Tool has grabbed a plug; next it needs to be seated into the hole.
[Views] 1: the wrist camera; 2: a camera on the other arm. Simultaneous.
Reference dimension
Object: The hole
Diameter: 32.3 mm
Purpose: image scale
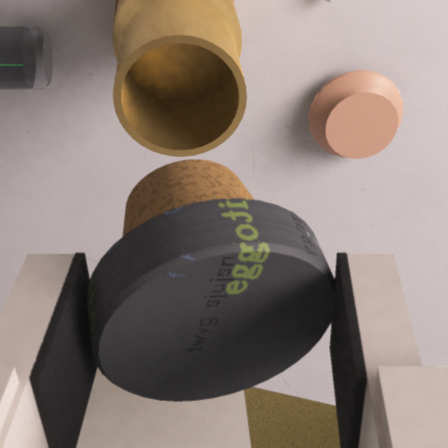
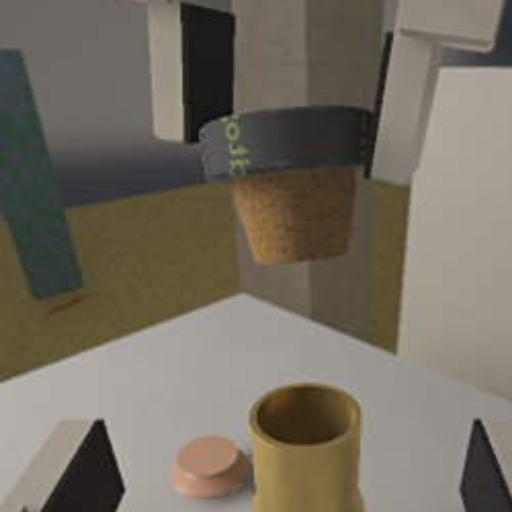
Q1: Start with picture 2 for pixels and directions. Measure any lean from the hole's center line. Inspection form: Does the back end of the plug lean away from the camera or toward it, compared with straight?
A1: The back end leans 13.1° away from the camera.
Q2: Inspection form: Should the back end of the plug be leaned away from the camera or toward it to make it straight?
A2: The back end should be leaned 13.1° toward the camera.
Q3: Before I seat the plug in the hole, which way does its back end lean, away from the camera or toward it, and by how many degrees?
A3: Away from the camera, by 13.1 degrees.
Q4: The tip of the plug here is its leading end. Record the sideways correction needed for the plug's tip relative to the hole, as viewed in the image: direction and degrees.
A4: Left, 4.7°
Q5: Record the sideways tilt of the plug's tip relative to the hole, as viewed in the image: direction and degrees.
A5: Right, 4.7°
